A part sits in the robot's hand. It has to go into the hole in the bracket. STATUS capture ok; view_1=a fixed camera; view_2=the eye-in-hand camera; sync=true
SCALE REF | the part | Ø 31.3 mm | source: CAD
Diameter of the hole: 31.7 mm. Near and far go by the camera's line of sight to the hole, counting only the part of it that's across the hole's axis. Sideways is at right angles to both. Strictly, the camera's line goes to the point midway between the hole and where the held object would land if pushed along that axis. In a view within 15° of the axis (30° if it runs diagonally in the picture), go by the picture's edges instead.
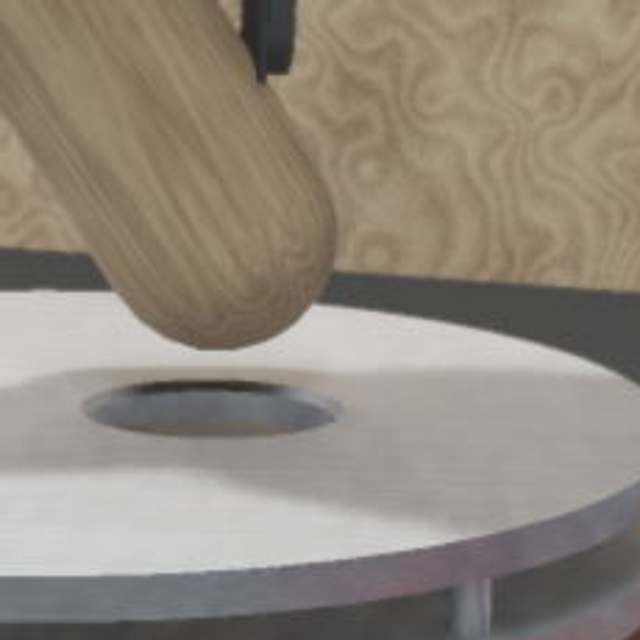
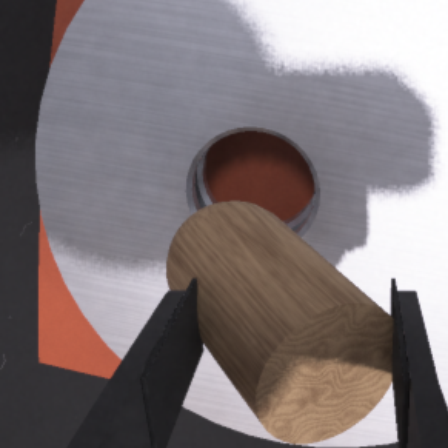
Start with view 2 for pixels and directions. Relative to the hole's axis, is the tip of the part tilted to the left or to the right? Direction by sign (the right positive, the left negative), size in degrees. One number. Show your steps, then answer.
Tip at [208, 240]
50 mm back along its center line: [305, 348]
If it were straight, that would be at [160, 343]
The difference has a component of 137.3 px to the right
At about 5.27 px/mm, that's 137.3 / 5.27 = 26.1 mm
Its tail end leans asin(26.1 / 50) = 31° that way, so its tip points to the left
Answer: -31
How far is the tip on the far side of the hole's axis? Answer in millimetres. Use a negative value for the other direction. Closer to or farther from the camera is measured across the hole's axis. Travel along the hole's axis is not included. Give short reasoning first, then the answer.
View 2: tip at [208, 240], hole at [252, 193]
View 1: tip at [280, 330], hole at [212, 408]
Let g be the gap along the axis, d the offset away from view 2's camera, and s the offset to the right in view 2
s ≈ -5.1 mm
In view 2 it looks 15.0 mm out along the axis: 0.35 g + 0.94 d + 0.04 s = 15.0
In view 1 it looks 10.3 mm out along the axis: 0.97 g + 0.21 d + 0.07 s = 10.3
Solving: g = 8.1 mm, d = 13.1 mm
Answer: 13.1
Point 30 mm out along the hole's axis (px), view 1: [214, 176]
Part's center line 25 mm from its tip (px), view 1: [179, 168]
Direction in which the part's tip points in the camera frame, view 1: [0.53, 0.82, 0.22]
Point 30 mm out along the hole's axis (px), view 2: [233, 238]
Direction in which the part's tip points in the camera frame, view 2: [-0.52, -0.41, 0.75]
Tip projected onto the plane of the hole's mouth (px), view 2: [214, 228]
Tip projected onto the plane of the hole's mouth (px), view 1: [279, 390]
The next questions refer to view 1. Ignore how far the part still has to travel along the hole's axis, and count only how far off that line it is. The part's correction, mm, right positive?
-8.8 mm
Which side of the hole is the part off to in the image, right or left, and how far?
Right, 8.8 mm
